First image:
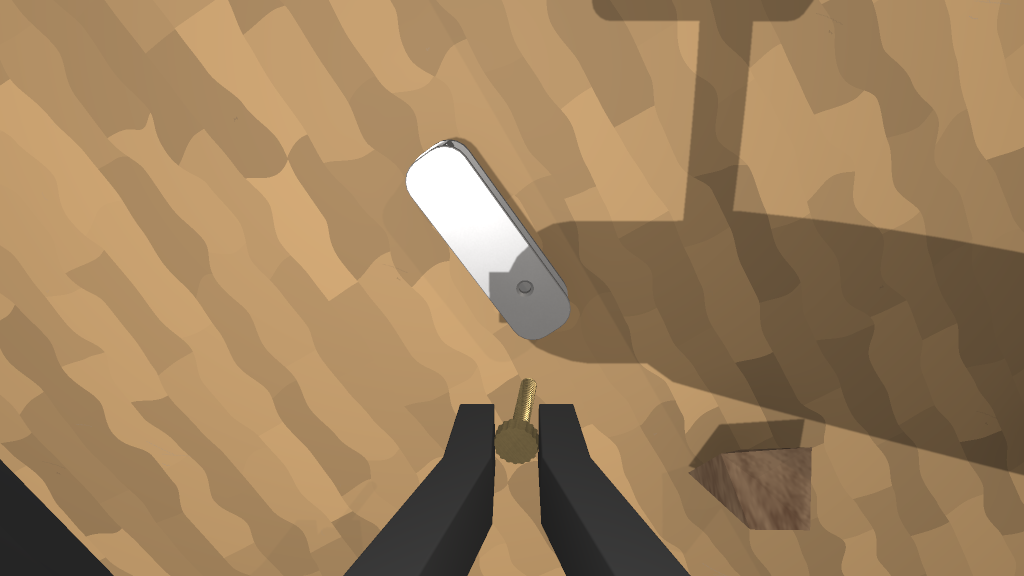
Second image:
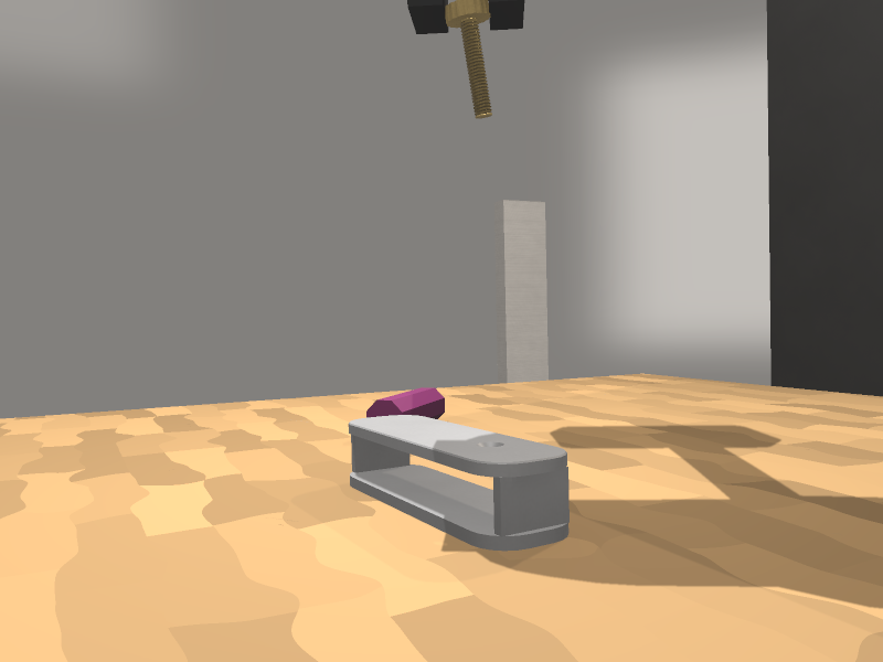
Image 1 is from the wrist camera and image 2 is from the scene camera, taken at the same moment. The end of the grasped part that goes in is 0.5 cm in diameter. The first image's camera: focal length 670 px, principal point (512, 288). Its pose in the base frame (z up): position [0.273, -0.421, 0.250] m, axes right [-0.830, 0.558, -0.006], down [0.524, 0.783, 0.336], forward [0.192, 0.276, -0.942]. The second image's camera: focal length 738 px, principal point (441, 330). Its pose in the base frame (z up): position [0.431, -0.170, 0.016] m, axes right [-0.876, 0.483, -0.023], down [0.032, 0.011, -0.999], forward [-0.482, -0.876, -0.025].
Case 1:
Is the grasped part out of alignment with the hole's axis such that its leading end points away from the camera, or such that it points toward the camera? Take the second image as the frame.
Away
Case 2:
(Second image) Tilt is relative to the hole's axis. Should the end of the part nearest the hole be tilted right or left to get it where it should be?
left
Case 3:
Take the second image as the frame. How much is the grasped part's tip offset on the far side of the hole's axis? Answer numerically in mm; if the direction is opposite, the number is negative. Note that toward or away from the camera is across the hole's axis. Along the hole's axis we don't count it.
1
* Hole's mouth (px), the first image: (525, 288)
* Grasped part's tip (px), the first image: (528, 384)
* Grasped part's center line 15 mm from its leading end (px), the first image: (522, 413)
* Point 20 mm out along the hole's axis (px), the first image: (525, 305)
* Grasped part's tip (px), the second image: (483, 116)
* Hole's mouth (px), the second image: (490, 444)
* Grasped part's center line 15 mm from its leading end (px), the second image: (474, 60)
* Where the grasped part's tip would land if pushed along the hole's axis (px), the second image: (490, 443)
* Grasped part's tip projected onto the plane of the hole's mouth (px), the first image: (525, 286)
